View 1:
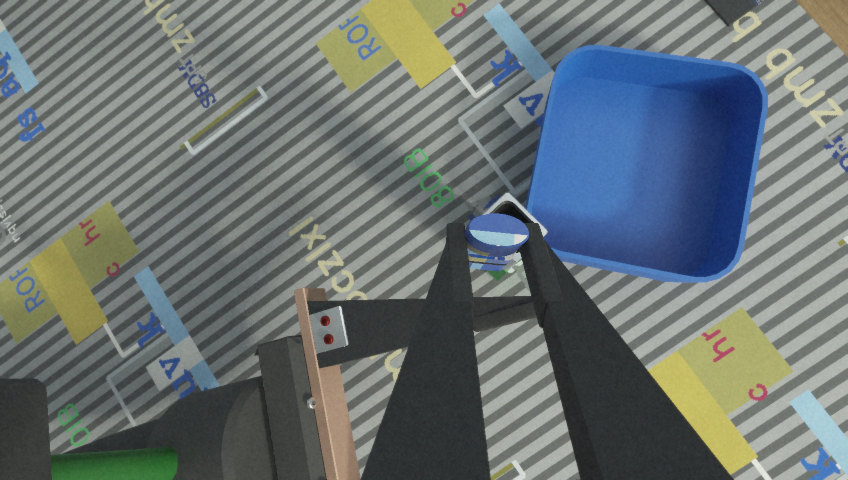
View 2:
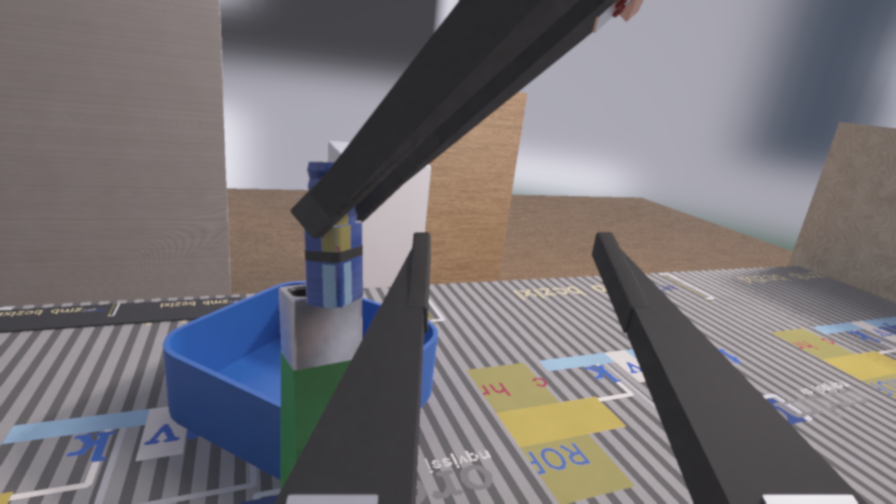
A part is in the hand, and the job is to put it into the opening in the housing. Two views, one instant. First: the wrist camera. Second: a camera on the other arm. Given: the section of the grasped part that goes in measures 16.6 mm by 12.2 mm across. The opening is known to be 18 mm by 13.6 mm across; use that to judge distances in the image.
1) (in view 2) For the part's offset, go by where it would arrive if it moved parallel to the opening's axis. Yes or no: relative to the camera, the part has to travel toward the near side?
No
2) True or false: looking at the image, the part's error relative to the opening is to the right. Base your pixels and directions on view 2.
True
